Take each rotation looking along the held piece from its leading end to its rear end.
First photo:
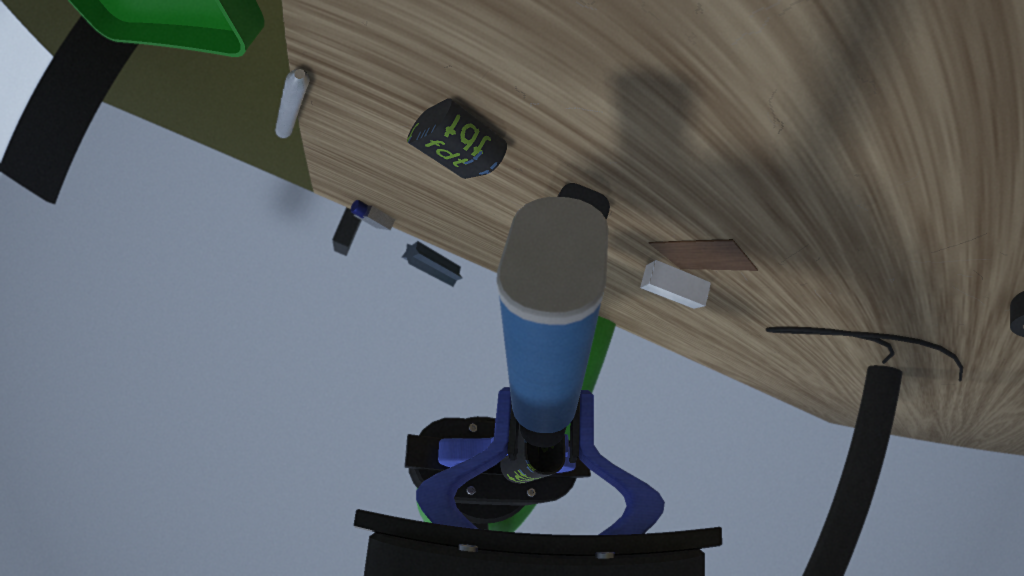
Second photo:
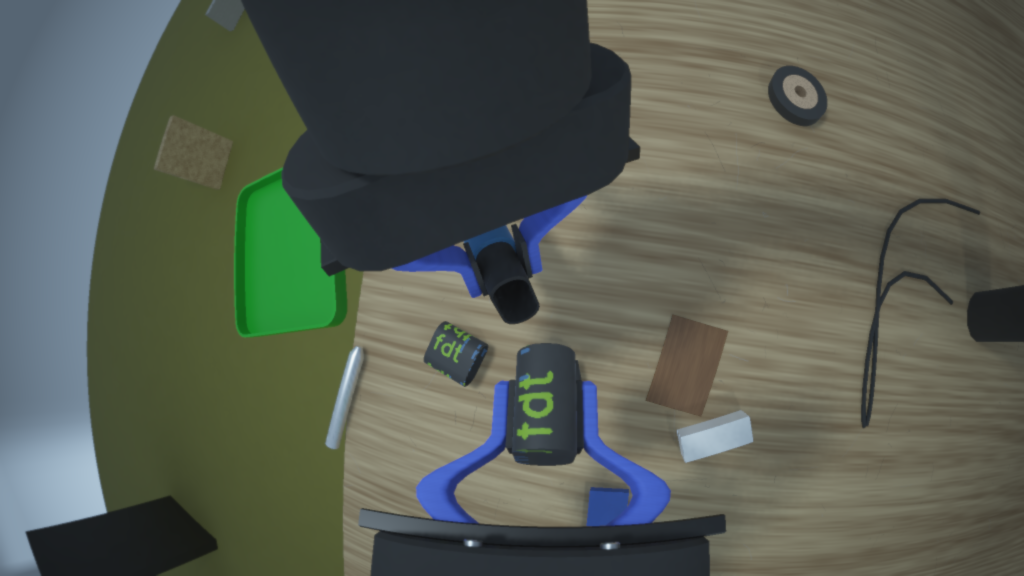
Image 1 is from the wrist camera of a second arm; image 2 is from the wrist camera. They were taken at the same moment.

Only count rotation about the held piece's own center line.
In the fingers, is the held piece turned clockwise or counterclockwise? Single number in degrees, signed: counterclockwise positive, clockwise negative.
0

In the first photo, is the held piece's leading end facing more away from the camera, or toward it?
Toward
